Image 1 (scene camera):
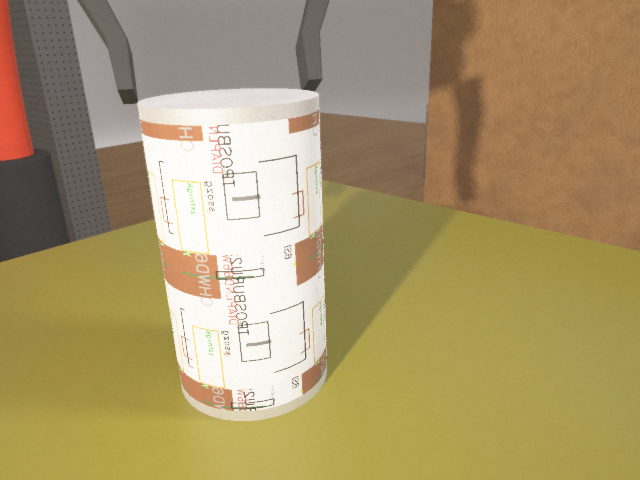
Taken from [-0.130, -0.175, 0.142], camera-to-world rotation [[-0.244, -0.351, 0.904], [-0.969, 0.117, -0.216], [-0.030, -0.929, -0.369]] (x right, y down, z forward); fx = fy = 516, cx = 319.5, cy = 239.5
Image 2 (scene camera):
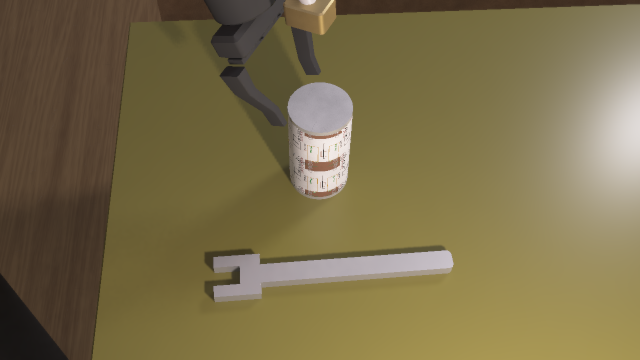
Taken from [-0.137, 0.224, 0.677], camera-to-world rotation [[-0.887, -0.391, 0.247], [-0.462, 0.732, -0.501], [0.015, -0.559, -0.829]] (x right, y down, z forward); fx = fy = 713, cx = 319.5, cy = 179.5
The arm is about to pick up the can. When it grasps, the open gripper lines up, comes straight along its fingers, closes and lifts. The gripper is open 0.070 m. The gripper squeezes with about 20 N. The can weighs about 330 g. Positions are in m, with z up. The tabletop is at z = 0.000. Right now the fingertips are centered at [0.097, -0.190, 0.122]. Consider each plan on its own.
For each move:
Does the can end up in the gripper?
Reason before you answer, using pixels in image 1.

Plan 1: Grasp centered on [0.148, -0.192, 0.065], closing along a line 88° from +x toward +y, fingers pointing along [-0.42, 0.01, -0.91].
Open fingertips: [165, 195] and [294, 184]
Their height above the table: 0.065 m
Way in: clear.
Between the pads: nothing. They close 0.042 m to the side of it.
Answer: No

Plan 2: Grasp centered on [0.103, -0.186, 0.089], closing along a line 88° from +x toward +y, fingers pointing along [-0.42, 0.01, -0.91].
Open fingertips: [141, 172] and [298, 160]
Their height above the table: 0.089 m
Way in: clear.
The fingers overlap it by 0.018 m from their tips.
They meet a corner or a slope.
That's too steep for friction to hold.
Answer: No

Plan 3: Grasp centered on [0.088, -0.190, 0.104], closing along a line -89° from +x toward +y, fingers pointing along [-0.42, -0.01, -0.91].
Open fingertips: [142, 145] and [311, 131]
Their height above the table: 0.104 m
Way in: clear.
The fingers overlap it by 0.023 m from their tips.
Width at the pads: 0.061 m
Once gripped, the pads press on it about 20° from head-on.
Weight: about 330 g
Center of mass: [244, 248]
The pads can hold that.
Answer: Yes
